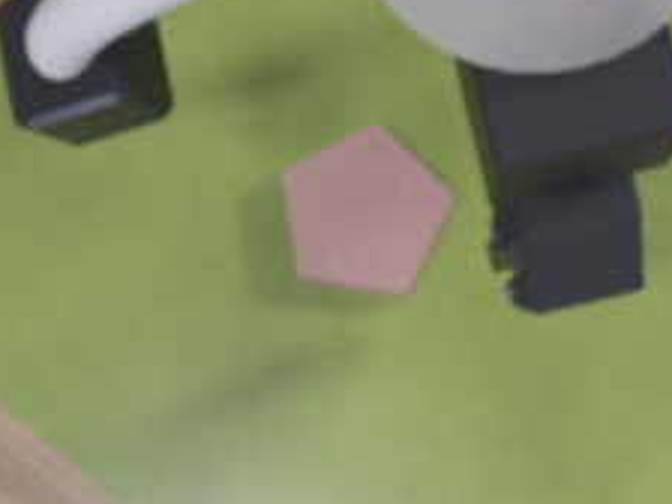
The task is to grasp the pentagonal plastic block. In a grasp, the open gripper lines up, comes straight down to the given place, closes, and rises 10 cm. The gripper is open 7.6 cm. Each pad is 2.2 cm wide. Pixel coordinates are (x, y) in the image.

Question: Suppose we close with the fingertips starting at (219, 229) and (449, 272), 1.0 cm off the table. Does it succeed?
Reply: Yes.
